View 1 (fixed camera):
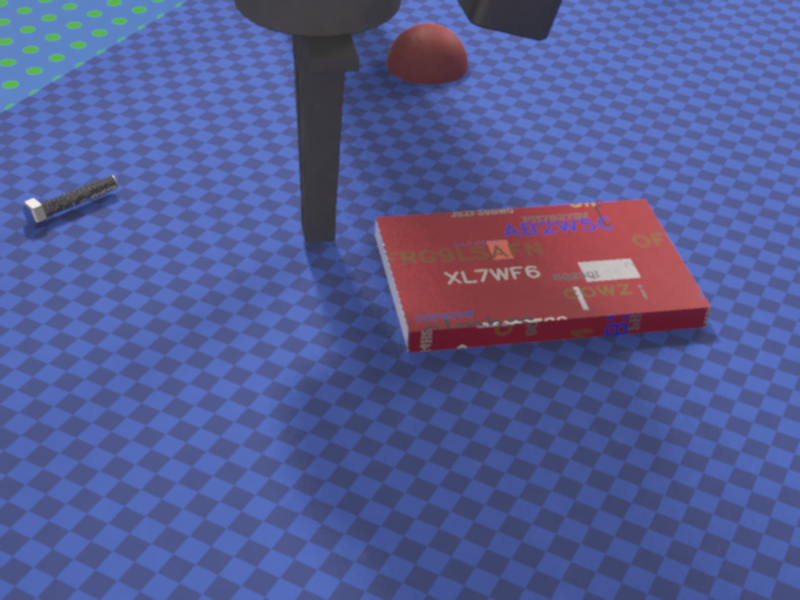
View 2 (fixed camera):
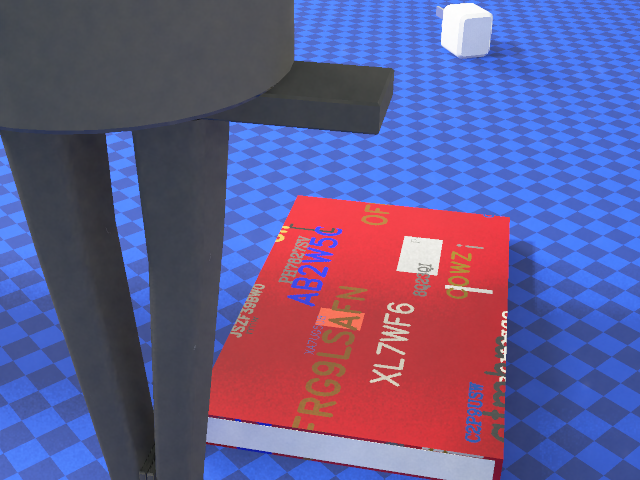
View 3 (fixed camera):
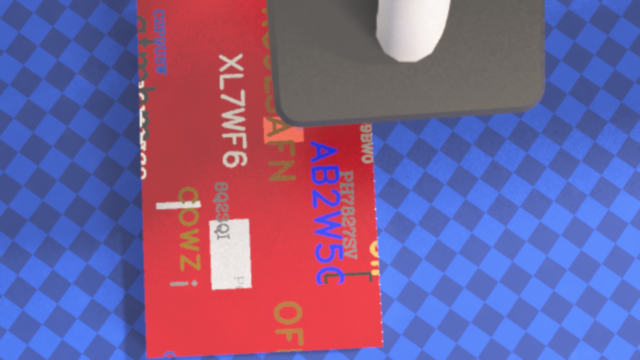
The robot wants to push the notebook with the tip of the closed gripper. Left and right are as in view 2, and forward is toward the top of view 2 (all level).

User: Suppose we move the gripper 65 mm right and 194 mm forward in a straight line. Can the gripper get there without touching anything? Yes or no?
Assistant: No
